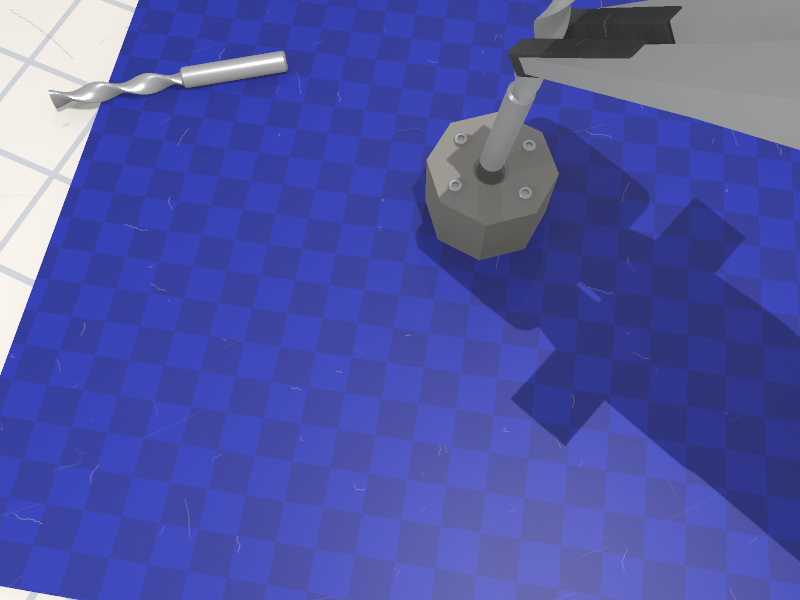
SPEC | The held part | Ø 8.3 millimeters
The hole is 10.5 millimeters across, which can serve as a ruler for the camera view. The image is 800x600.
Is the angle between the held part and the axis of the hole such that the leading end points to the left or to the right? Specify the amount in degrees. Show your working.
Leading end at [491, 161]
50 mm back along its center line: [528, 77]
If it were straight, that would be at [509, 63]
The difference has a component of 20.5 px to the right
At about 3.63 px/mm, that's 20.5 / 3.63 = 5.6 mm
Its tail end leans asin(5.6 / 50) = 6° that way, so its leading end points to the left
Answer: 6 degrees left

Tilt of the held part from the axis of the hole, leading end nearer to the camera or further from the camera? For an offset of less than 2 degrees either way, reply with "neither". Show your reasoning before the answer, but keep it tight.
If it were straight, the held part would be seen about 33° from end-on
It's seen about 30° from end-on
Its tail end leans 33 - 30 = 3° nearer to the camera, so its leading end points further from the camera
Answer: Further

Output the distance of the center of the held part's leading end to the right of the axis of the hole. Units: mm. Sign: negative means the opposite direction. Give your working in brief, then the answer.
Leading end at [491, 161], hole at [491, 169]
Gap along the axis ≈ 4.6 mm
Pushed straight in, it lands at [490, 168]
Its miss has a component of 1.2 px to the left
Scale that way ≈ 2.88 px/mm
Offset = 1.2 / 2.88 = 0.4 mm
Answer: -0.4

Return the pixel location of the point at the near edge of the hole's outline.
[488, 182]
